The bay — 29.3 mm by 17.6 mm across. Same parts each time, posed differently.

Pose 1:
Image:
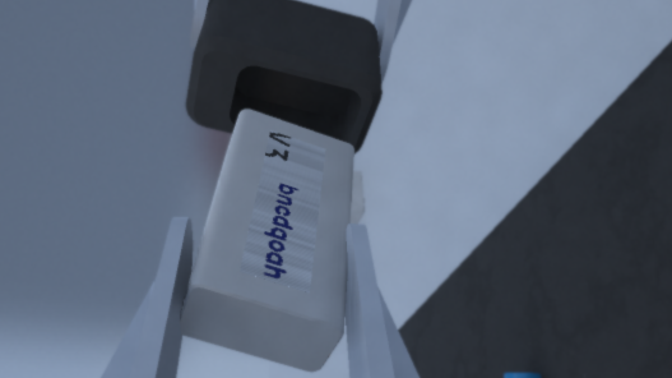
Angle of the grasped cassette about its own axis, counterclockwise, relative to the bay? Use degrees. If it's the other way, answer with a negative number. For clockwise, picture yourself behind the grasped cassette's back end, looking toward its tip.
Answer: -5

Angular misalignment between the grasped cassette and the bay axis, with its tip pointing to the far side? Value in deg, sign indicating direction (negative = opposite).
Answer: 0
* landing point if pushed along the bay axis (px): (294,100)
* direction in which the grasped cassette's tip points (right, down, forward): [0.11, -0.69, 0.71]
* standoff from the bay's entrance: 19.4 mm

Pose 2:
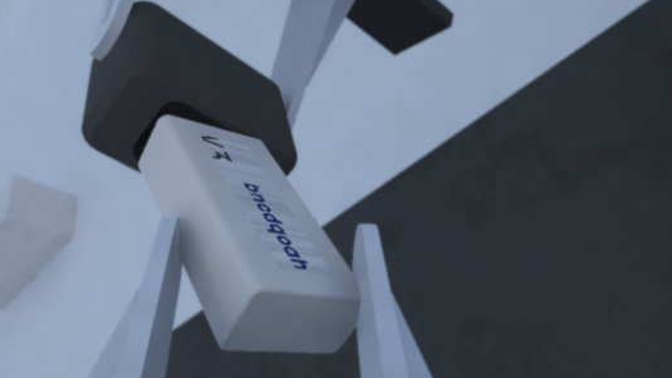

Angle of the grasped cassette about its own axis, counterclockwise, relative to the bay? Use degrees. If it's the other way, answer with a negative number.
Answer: 8

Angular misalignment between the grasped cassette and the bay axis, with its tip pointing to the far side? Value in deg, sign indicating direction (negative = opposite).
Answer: -3
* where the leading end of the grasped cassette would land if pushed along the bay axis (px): (201,143)
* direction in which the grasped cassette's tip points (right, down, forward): [-0.40, -0.65, 0.64]
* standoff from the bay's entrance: 3.7 mm

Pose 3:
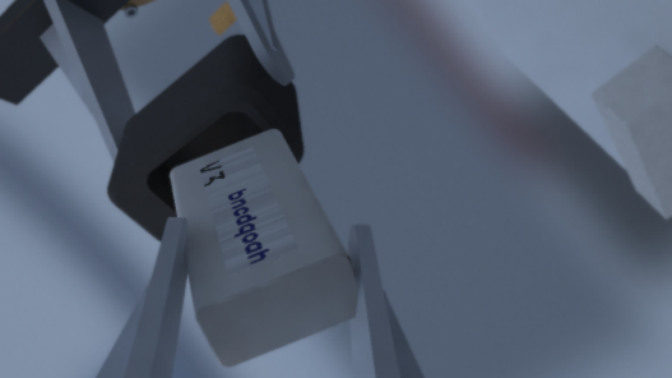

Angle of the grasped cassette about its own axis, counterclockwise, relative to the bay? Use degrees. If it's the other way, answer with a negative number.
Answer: -22

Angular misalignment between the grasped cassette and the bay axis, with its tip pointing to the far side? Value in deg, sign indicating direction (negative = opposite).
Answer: 7
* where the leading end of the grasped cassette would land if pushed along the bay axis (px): (234,161)
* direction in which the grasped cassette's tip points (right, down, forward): [-0.22, -0.53, 0.82]
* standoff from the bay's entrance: 5.3 mm

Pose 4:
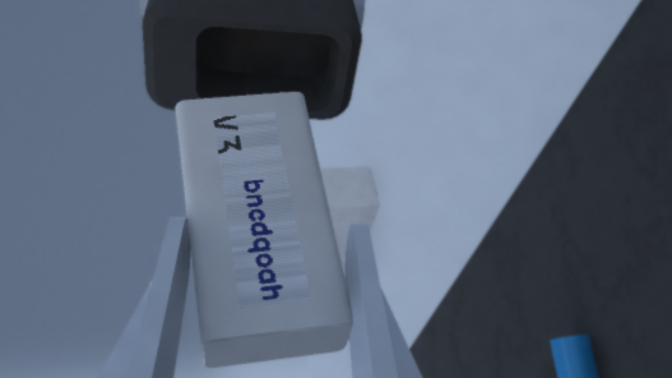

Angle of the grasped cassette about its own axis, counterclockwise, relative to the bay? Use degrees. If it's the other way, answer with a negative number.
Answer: 3

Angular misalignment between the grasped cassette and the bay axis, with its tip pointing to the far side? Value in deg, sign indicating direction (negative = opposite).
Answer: -18
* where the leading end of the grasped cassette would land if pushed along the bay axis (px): (240,90)
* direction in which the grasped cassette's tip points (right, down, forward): [-0.16, -0.88, 0.45]
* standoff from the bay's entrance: 10.2 mm
